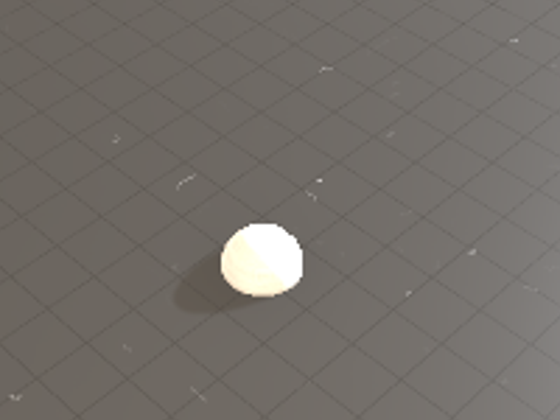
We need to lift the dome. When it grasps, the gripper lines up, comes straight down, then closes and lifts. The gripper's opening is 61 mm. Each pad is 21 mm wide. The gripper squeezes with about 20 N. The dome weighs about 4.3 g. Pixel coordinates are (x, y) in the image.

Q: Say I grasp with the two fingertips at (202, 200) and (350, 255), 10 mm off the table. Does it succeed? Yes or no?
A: No
